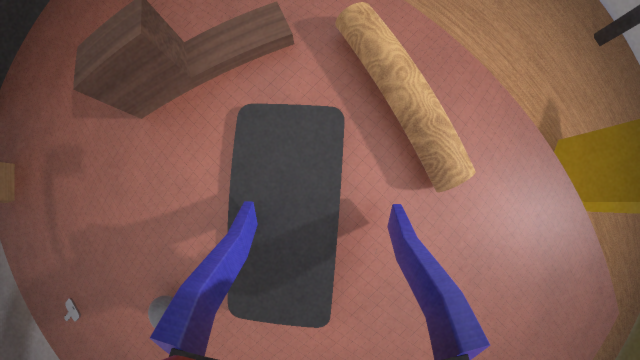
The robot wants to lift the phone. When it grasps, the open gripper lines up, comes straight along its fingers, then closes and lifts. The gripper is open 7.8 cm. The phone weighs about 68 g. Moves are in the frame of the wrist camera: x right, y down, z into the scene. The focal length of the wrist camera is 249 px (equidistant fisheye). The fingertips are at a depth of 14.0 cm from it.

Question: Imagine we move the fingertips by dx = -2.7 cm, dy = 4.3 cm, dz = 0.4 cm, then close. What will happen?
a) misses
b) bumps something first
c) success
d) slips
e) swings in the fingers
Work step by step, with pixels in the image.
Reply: Open fingertips: (220, 276) and (342, 284)
Their height above the table: 1.0 cm
Way in: clear.
The fingers overlap it by 0.4 cm from their tips.
Width at the pads: 6.8 cm
Once gripped, the pads press on it head-on.
Weight: about 68 g
Center of mass: (282, 218)
The pads can hold that.
Answer: c

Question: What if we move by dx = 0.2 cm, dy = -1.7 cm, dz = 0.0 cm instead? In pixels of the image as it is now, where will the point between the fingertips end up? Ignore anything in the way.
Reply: (327, 186)

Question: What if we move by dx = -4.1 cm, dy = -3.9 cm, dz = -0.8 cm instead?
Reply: (249, 146)

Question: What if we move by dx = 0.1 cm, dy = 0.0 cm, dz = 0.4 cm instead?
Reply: (324, 214)
